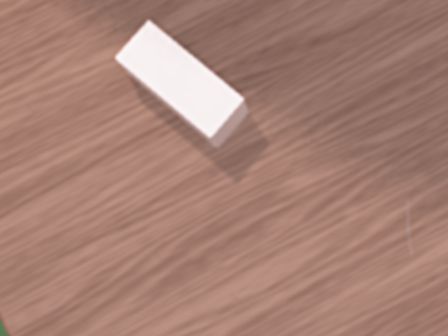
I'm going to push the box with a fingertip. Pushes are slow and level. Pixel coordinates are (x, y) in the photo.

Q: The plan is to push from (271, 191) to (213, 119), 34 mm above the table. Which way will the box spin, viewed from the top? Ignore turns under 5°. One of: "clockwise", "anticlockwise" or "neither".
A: neither
